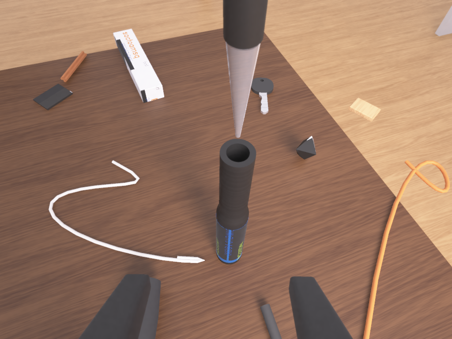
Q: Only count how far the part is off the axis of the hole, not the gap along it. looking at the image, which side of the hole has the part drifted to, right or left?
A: left
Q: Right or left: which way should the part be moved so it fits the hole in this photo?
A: right
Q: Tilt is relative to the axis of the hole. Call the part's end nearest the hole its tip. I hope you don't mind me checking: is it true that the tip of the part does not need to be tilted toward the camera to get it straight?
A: No
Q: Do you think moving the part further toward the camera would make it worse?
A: Yes
